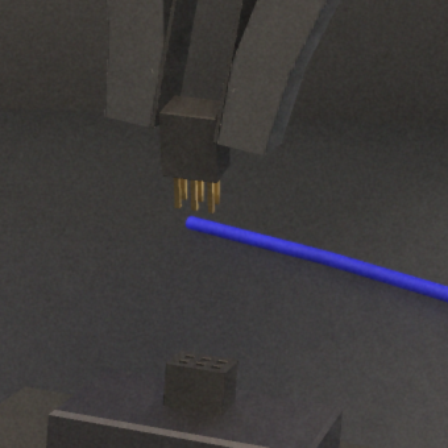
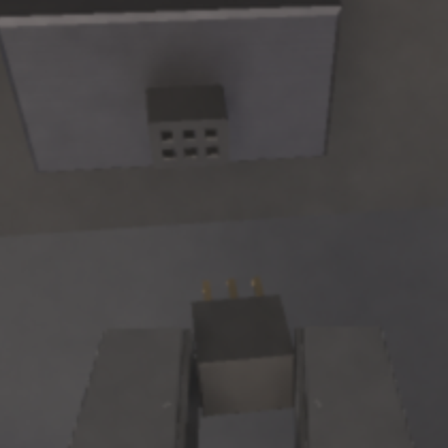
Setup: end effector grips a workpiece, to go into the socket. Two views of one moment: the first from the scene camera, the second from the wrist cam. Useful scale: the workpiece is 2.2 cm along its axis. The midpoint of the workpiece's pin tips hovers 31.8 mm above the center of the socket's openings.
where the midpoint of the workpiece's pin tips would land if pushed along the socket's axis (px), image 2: (212, 143)
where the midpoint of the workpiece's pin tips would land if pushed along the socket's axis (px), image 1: (186, 358)
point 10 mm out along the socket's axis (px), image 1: (206, 313)
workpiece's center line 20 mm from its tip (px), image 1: (194, 115)
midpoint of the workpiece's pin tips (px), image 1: (197, 205)

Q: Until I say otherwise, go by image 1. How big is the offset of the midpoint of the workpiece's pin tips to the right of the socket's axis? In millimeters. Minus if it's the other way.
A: -3

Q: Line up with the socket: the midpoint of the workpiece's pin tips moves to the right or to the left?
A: right

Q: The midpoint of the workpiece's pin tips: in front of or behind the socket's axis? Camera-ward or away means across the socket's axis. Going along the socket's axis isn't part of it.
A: behind

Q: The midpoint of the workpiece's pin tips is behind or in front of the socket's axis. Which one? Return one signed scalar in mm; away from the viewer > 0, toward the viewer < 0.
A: 1
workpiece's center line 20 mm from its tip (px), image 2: (246, 377)
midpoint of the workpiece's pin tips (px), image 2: (232, 292)
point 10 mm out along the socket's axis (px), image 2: (194, 186)
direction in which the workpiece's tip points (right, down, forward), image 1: [-0.01, 0.91, 0.41]

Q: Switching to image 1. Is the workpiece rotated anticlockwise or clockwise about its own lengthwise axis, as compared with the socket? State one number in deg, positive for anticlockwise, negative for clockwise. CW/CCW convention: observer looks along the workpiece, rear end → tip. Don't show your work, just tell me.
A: 0.3

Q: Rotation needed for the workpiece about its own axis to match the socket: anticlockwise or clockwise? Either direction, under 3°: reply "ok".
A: ok

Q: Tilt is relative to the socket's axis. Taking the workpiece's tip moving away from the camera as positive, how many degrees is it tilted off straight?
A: 17.9°

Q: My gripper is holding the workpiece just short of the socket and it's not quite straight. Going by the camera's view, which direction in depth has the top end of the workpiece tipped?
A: Toward the camera
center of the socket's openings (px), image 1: (202, 361)
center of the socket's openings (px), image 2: (190, 144)

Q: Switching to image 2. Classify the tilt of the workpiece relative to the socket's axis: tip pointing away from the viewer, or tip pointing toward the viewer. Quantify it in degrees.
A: away, 18.7°

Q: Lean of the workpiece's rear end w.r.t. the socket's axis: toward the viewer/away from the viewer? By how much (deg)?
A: toward, 18.7°
